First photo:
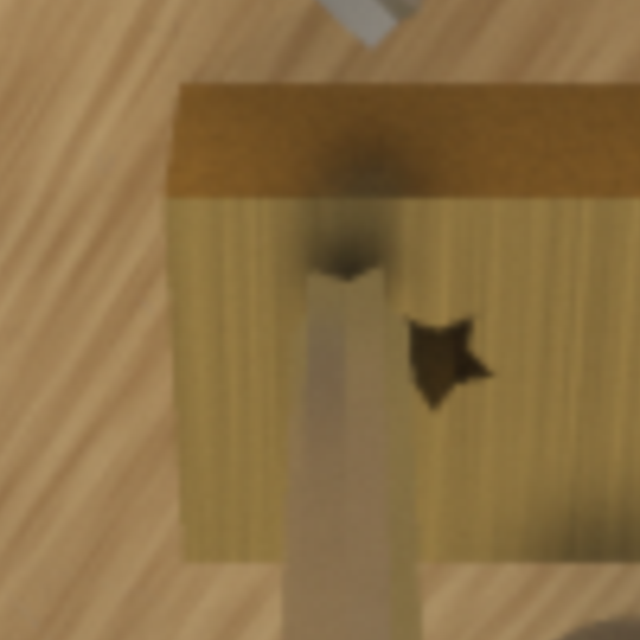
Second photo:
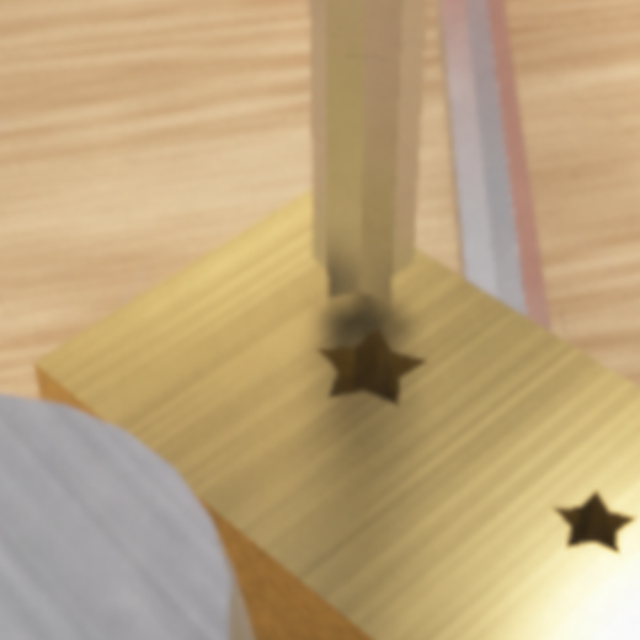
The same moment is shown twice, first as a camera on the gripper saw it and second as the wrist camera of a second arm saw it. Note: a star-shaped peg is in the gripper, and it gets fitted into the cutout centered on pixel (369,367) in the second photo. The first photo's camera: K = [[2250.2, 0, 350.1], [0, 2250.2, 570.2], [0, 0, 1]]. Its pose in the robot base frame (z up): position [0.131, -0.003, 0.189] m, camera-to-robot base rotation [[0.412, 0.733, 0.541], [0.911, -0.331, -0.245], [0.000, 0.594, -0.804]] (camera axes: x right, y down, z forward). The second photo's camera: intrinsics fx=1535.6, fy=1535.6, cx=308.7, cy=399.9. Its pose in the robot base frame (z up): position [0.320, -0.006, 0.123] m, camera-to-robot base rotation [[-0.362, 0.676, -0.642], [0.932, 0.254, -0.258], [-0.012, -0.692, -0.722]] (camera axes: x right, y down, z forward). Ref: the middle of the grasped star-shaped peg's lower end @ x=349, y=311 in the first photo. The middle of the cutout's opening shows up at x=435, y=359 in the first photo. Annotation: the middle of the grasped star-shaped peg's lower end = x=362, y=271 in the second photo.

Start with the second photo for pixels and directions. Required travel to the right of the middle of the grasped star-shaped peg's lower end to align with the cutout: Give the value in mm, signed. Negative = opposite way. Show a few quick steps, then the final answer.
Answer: Leading end at x=362, y=271, cutout at x=369, y=367
Gap along the axis ≈ 3.1 mm
Pushed straight in, it lands at x=361, y=295
Its miss has a component of 9.5 px to the left
Scale that way ≈ 10.6 px/mm
Offset = 9.5 / 10.6 = 0.9 mm
=> +0.9

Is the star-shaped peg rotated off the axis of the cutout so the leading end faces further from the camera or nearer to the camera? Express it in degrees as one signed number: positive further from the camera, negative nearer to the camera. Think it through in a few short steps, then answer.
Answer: If it were straight, the star-shaped peg would be seen about 49° from end-on
It's seen about 49° from end-on
Its back end leans 49 - 49 = 0°
=> 0

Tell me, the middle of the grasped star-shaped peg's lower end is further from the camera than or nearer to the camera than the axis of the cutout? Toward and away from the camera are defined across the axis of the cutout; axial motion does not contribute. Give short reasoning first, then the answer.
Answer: The second photo: leading end at x=362, y=271, cutout at x=369, y=367
The first photo: leading end at x=349, y=311, cutout at x=435, y=359
Let g be the gap along the axis, d the offset away from the second photo's camera, and s the offset to the right in the second photo
s ≈ -0.9 mm
In the second photo it looks 9.1 mm out along the axis: 0.71 g + 0.71 d = 9.1
In the first photo it looks -4.4 mm out along the axis: 0.52 g - 0.66 d - 0.54 s = -4.4
Solving: g = 3.0 mm, d = 9.8 mm
=> further
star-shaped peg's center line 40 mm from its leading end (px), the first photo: x=349, y=603
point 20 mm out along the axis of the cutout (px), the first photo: x=443, y=491
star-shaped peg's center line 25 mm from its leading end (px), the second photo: x=366, y=46
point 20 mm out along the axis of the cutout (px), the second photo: x=374, y=197
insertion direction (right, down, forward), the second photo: [0.01, 0.69, 0.72]
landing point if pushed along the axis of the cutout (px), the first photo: x=349, y=293
